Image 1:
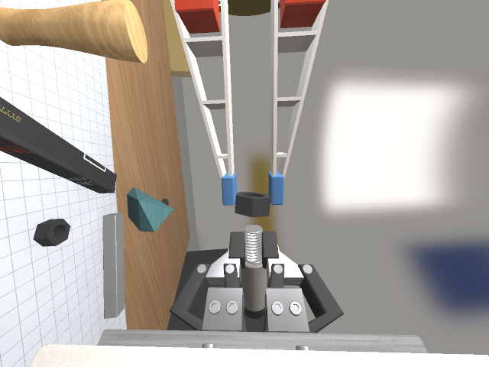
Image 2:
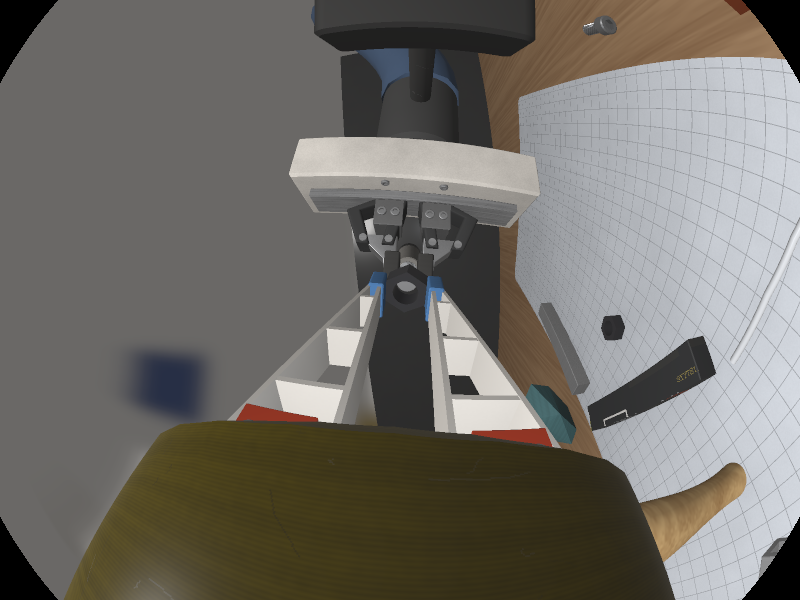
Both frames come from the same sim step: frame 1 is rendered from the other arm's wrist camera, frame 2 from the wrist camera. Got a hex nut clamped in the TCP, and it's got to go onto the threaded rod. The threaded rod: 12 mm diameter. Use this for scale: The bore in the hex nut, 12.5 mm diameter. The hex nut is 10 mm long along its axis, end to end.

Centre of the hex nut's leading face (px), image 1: [251, 212]
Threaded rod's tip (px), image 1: [253, 228]
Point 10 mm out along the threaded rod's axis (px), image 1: [252, 213]
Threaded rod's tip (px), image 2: [407, 282]
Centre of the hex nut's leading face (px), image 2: [408, 283]
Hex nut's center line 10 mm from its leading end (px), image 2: [405, 292]
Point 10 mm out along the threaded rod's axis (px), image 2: [406, 289]
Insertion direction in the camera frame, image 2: [0.05, -0.42, 0.91]
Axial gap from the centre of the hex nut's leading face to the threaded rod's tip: 12.4 mm
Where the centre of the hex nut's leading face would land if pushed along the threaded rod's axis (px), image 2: [408, 275]
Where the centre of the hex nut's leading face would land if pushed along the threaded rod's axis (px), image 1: [252, 231]

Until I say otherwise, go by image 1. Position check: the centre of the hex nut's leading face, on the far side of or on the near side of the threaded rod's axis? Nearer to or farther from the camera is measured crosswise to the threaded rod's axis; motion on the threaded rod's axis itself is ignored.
Near side

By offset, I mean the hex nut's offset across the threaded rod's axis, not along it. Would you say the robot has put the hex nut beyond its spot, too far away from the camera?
No

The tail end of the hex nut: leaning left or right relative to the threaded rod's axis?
Right

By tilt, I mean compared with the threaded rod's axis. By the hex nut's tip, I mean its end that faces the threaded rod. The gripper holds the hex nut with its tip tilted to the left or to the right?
The tip is tilted to the left.

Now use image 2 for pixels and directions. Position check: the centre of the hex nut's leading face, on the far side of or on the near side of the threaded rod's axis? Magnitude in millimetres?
4.1 mm to the near side

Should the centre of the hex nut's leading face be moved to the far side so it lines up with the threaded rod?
Yes
